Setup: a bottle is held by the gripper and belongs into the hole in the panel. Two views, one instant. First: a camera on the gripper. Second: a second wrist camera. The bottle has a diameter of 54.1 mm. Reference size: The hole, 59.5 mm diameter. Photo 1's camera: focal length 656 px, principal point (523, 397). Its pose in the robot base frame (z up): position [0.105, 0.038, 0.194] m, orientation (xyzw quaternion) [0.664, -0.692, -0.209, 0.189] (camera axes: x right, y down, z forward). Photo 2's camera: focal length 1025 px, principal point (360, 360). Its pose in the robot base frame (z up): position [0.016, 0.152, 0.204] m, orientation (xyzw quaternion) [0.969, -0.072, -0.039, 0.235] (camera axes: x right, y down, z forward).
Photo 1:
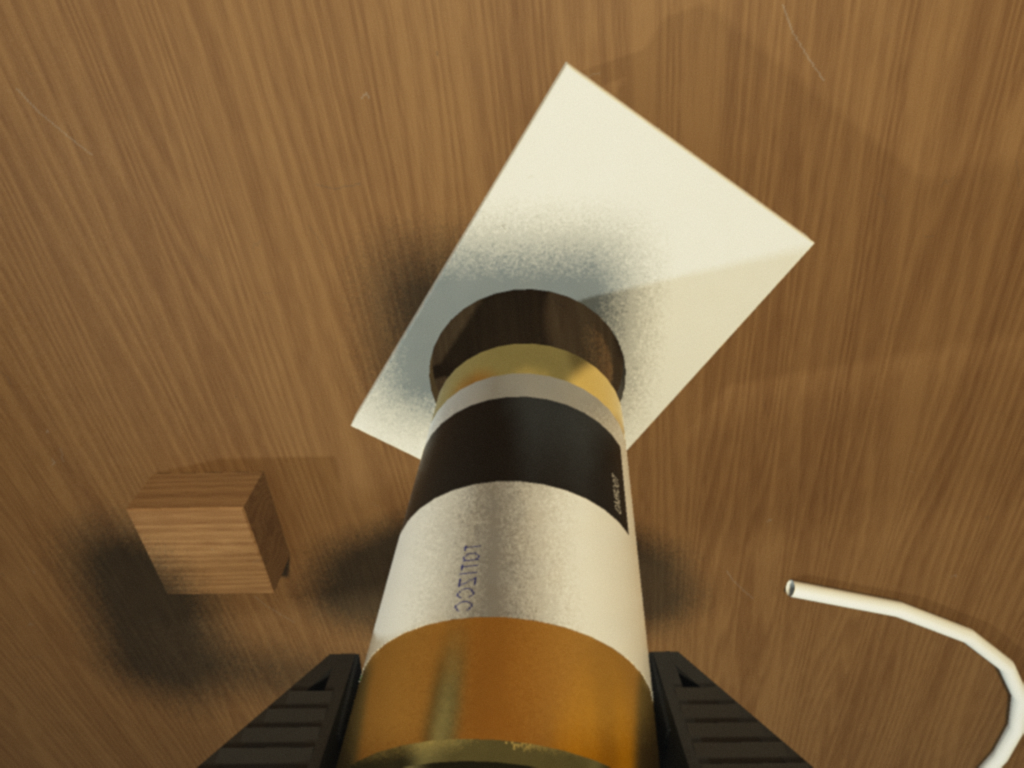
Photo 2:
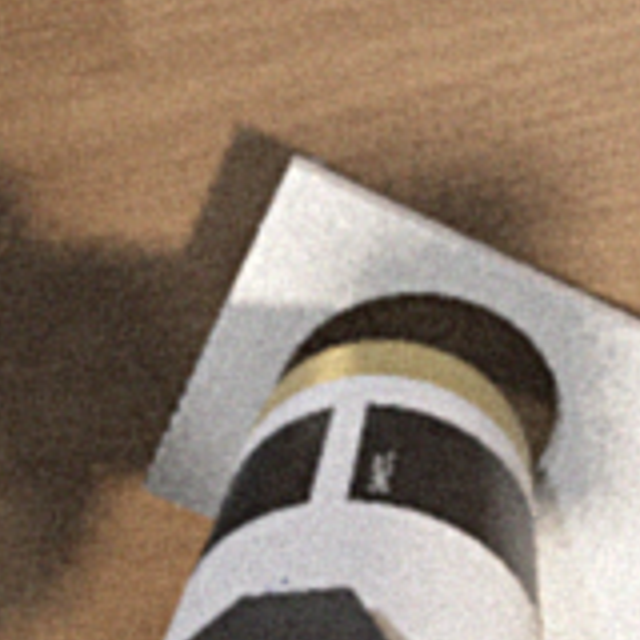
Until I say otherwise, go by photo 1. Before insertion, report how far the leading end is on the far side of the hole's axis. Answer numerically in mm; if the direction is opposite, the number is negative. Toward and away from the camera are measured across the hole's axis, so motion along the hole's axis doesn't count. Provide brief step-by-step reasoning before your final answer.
Photo 1: leading end at (528, 419), hole at (527, 380)
Photo 2: leading end at (388, 463), hole at (416, 425)
Let g be the gap along the axis, d the offset away from photo 1's camera, and s the offset to the right in photo 1
s ≈ 0.7 mm
In photo 1 it looks 11.4 mm out along the axis: 0.52 g + 0.86 d = 11.4
In photo 2 it looks -5.5 mm across the axis (right is positive): -1.0 d + 0.06 s = -5.5
Solving: g = 12.8 mm, d = 5.5 mm
Answer: +5.5
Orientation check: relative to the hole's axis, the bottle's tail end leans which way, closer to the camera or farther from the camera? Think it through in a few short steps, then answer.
If it were straight, the bottle would be seen about 35° from end-on
It's seen about 38° from end-on
Its tail end leans 38 - 35 = 3° farther from the camera, so its leading end points closer to the camera
Answer: Farther
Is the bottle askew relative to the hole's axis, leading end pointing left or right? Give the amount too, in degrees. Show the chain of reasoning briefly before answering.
Leading end at (528, 419)
50 mm back along its center line: (517, 553)
If it were straight, that would be at (526, 544)
The difference has a component of 8.5 px left
At about 4.38 px/mm, that's 8.5 / 4.38 = 1.9 mm
Its tail end leans asin(1.9 / 50) = 2° that way, so its leading end points right
Answer: 2° right
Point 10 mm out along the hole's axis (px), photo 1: (526, 398)
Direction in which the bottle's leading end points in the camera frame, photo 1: [0.06, -0.59, 0.81]
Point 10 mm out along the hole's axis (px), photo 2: (416, 451)
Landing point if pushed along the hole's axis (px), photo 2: (389, 429)
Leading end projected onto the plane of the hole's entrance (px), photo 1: (529, 395)
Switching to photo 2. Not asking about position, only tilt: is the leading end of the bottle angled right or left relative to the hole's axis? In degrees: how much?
4° right
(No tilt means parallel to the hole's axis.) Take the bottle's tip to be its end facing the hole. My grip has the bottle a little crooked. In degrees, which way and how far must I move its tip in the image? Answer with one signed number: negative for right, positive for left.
4°
